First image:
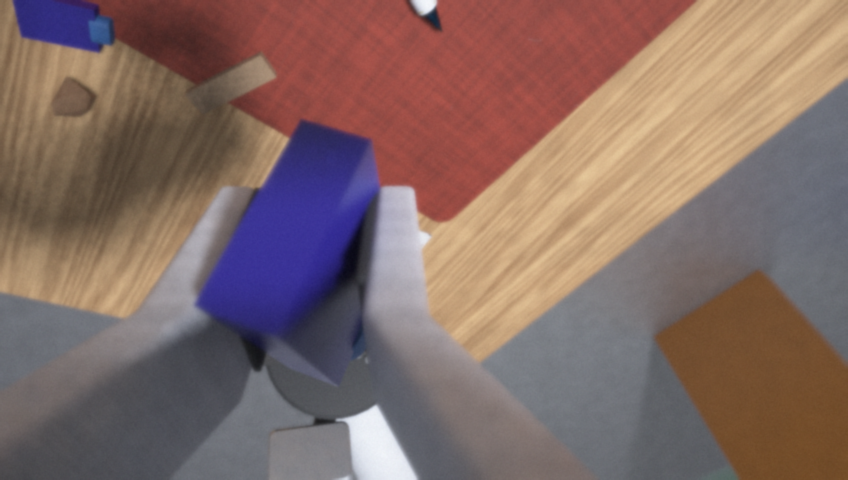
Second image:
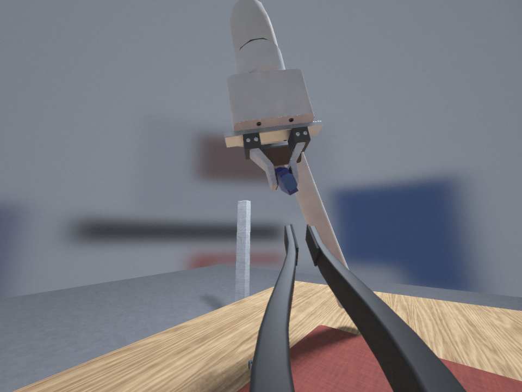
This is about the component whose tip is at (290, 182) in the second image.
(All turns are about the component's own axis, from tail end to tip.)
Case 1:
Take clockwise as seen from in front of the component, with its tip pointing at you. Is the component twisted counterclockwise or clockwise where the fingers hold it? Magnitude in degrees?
20° counterclockwise
